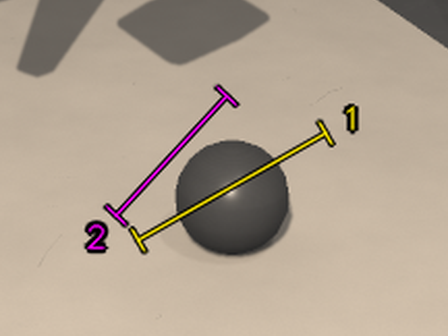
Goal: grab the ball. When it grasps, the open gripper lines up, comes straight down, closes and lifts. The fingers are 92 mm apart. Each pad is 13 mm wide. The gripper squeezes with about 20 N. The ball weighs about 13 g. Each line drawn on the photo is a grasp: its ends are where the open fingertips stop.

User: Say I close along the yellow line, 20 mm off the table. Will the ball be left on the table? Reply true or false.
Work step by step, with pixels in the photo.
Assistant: Open fingertips: (138, 240) and (325, 133)
Way in: clear.
The fingers overlap it by 14 mm from their tips.
Width at the pads: 33 mm
Once gripped, the pads press on it about 10° from head-on.
Weight: about 13 g
Center of mass: (232, 197), 1 mm horizontally from the middle of where it's gripped
The pads can hold that.
Answer: false
